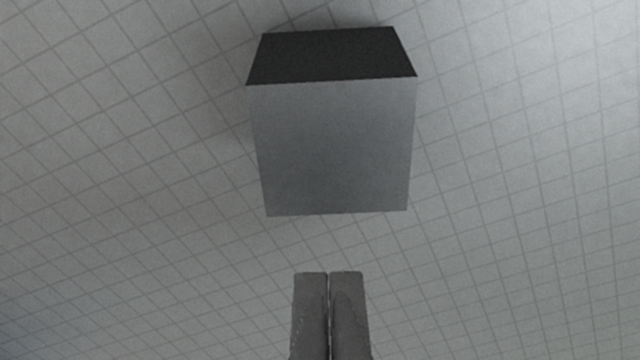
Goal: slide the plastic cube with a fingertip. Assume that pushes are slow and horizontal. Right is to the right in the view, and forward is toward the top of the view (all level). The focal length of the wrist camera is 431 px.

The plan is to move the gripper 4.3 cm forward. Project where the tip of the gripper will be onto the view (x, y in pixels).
(332, 162)

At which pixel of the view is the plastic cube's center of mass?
(331, 118)

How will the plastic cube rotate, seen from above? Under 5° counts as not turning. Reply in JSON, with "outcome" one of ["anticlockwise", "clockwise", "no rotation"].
{"outcome": "no rotation"}

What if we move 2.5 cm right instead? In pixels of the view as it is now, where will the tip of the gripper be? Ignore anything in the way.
(417, 287)

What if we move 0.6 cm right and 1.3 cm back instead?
(346, 317)

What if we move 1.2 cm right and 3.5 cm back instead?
(362, 358)

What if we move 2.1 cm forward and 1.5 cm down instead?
(328, 197)

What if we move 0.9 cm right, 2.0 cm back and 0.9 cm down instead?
(354, 307)
